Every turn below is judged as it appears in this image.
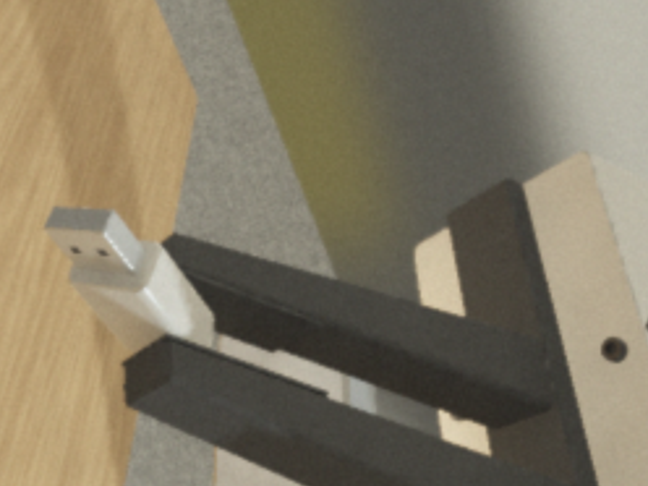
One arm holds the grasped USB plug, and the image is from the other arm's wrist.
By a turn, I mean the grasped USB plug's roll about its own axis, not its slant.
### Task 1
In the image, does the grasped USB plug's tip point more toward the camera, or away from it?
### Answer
Toward

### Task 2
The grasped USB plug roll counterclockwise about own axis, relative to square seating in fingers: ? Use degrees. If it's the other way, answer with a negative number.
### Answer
-17.5

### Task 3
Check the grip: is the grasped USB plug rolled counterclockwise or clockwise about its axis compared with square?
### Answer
Clockwise
